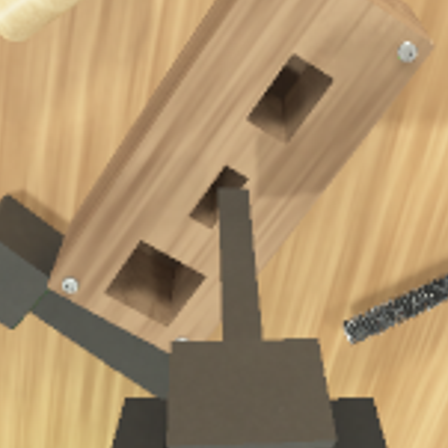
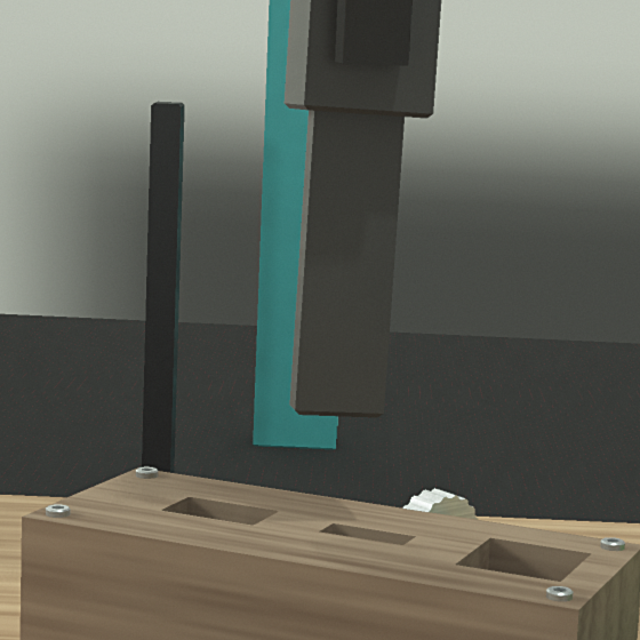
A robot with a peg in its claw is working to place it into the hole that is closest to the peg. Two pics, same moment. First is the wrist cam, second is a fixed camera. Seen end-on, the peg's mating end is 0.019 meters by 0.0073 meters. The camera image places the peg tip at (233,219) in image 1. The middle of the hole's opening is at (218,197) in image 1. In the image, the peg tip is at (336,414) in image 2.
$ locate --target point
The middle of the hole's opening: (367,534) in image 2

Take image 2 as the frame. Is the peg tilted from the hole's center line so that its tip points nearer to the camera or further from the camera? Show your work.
If it were straight, the peg would be seen about 78° from end-on
It's seen about 81° from end-on
Its rear end leans 81 - 78 = 3° further from the camera, so its tip points nearer to the camera
Answer: Nearer

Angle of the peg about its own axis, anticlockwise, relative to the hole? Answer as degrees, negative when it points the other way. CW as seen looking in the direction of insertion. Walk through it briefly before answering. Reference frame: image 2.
Across its tip, its midline runs from (297,412) to (374,415)
Matched to the hole, that would run from (300,409) to (372,419)
So it's rolled about 33° anticlockwise
Answer: +33

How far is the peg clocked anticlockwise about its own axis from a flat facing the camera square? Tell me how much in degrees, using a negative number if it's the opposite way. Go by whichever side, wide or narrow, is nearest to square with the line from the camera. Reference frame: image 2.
+11

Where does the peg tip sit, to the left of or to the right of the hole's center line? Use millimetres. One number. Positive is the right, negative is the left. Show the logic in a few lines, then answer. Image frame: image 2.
Tip at (336,414), hole at (367,534)
Gap along the axis ≈ 25.0 mm
Pushed straight in, it lands at (331,528)
Its miss has a component of 36.5 px to the left
Scale that way ≈ 4.69 px/mm
Offset = 36.5 / 4.69 = 7.8 mm
Answer: -7.8

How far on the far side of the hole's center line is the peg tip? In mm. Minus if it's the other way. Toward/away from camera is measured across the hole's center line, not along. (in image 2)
+3.2

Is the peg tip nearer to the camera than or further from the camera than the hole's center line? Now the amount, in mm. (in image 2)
Further, 3.2 mm

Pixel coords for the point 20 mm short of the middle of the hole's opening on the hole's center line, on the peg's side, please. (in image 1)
(215,233)

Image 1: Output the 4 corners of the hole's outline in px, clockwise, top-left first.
(225,164), (249,178), (211,229), (188,216)

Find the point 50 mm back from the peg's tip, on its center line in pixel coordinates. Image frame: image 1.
(241,346)

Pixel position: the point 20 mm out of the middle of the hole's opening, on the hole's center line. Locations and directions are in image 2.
(371,442)

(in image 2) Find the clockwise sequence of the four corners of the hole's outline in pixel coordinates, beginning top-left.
(318,531), (333,523), (416,536), (403,545)

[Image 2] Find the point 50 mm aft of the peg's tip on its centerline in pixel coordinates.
(352,178)

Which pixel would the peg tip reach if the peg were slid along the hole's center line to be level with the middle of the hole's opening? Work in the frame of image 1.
(234,175)

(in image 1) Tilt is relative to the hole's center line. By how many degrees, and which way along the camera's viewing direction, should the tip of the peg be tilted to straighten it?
2° away from the camera

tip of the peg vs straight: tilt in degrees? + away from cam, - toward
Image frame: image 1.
-2°
